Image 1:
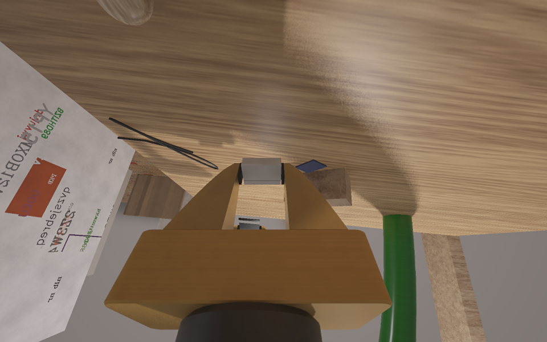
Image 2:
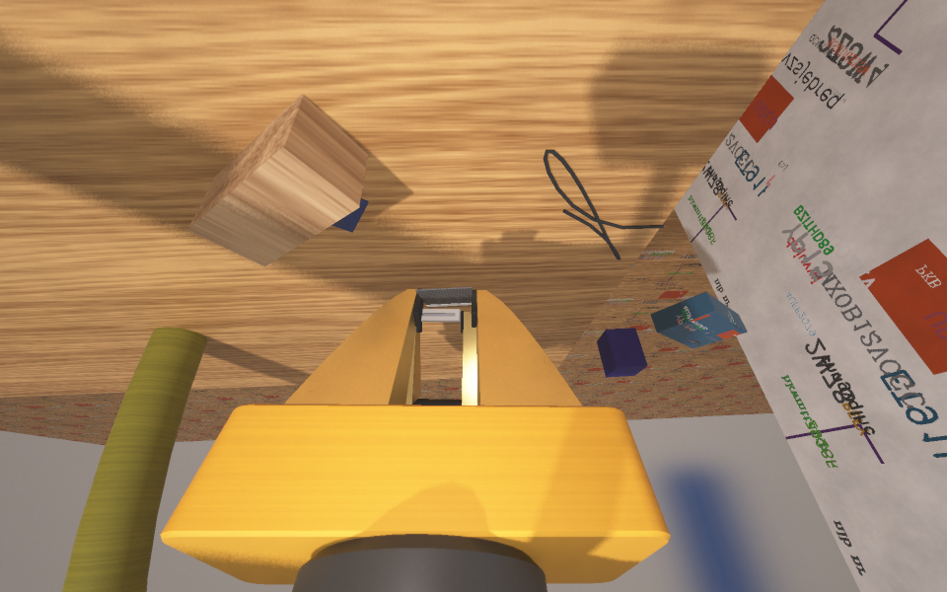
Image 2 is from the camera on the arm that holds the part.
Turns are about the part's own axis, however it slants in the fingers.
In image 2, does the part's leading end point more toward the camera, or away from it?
Away
